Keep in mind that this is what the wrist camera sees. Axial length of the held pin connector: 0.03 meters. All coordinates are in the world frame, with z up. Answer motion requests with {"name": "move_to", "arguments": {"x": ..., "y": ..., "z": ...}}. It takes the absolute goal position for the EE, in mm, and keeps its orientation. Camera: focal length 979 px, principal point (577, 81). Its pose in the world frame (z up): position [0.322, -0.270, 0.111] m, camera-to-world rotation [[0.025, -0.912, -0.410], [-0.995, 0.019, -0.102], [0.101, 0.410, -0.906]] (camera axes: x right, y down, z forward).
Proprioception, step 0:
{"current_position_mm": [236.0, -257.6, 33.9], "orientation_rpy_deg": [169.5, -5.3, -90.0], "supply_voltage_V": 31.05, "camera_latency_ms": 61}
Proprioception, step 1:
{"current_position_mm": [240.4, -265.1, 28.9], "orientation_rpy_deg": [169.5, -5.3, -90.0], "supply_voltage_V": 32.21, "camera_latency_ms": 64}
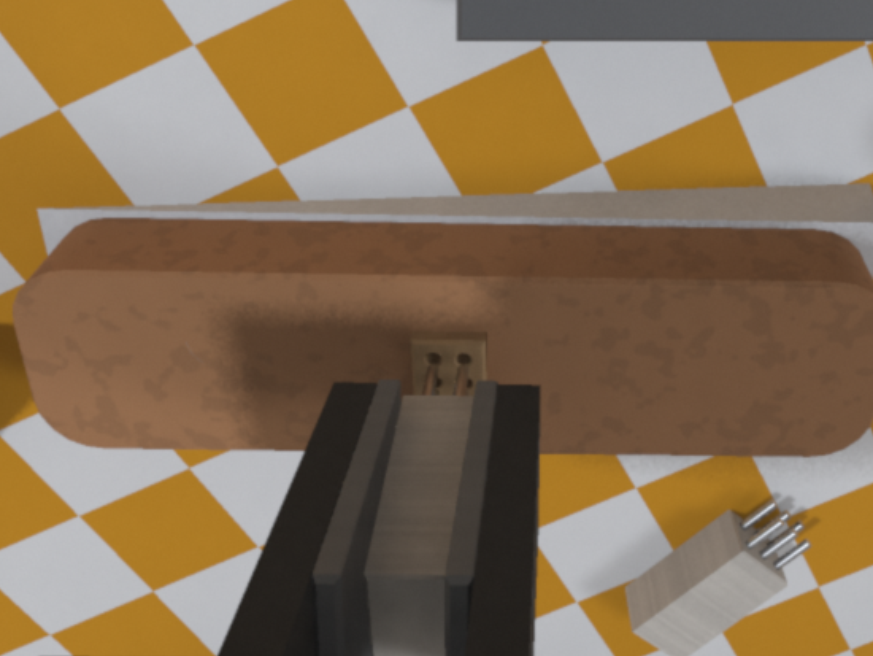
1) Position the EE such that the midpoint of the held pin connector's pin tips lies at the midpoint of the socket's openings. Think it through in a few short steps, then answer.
Now at [240.4, -265.1, 28.9]
Move by [0.0, 0.0, -1.6]
x: 240.4 + 0.0 = 240.4
y: -265.1 + 0.0 = -265.1
z: 28.9 - 1.6 = 27.3
=> {"name": "move_to", "arguments": {"x": 240.4, "y": -265.1, "z": 27.3}}
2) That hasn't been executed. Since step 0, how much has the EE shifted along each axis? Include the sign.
[4.4, -7.5, -5.0]
